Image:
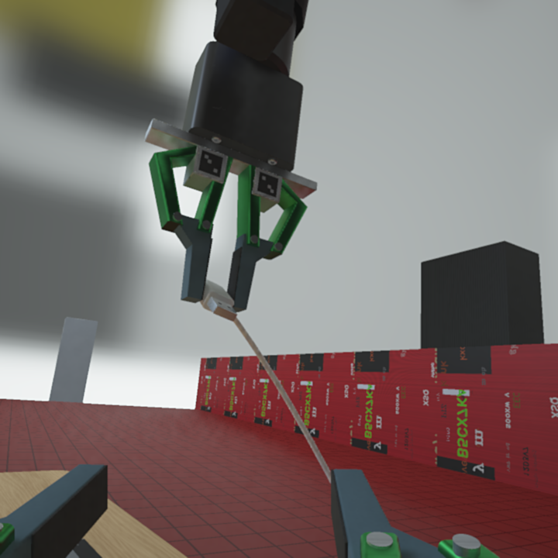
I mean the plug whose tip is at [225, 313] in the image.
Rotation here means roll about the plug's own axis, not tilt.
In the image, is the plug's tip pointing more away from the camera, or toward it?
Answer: toward
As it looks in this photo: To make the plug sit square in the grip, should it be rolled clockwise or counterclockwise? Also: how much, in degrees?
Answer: counterclockwise, 11°
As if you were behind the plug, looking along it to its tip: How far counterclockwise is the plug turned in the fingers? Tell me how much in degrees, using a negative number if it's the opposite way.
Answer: 11
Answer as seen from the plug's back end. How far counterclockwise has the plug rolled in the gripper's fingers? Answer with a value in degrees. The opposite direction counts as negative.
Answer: 11
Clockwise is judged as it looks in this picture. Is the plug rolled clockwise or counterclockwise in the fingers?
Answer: clockwise
